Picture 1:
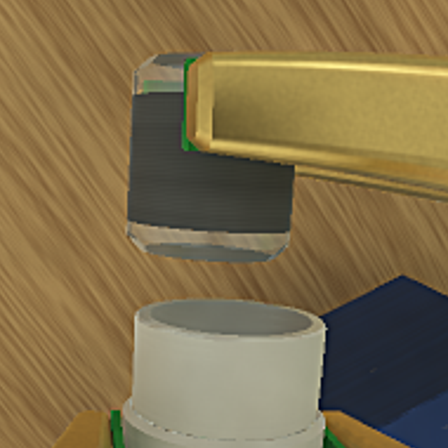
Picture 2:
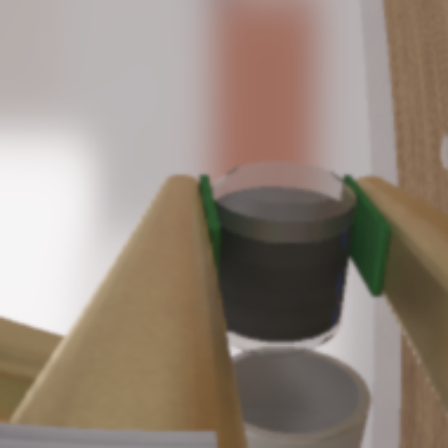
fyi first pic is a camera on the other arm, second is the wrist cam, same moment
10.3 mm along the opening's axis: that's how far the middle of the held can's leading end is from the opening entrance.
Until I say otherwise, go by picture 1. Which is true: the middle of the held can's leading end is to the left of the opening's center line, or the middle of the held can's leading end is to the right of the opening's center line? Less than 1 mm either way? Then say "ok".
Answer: Left
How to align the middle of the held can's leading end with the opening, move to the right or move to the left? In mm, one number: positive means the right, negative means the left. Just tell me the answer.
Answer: 4.1
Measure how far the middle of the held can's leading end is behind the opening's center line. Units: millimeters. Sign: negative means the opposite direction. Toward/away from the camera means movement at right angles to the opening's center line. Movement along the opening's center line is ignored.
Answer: -4.7
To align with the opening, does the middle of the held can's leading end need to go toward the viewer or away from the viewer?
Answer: Away
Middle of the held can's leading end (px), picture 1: (206, 251)
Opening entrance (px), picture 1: (230, 316)
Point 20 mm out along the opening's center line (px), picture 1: (237, 186)
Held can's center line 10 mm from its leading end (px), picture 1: (211, 183)
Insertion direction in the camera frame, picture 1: [-0.02, 0.97, 0.23]
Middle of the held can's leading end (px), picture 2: (272, 325)
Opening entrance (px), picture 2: (288, 389)
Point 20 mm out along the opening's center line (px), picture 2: (301, 292)
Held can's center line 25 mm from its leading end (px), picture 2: (283, 195)
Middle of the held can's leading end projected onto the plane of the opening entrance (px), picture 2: (266, 372)
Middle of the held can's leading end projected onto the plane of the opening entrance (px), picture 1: (203, 320)
